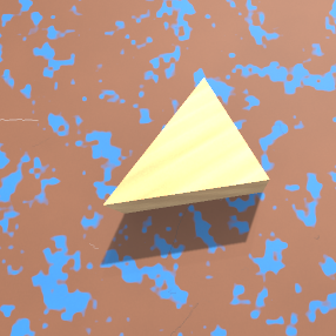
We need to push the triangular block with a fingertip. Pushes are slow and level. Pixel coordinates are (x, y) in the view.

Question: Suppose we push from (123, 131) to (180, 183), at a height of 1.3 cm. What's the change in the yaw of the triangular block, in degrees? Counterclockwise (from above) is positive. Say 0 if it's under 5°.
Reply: 34
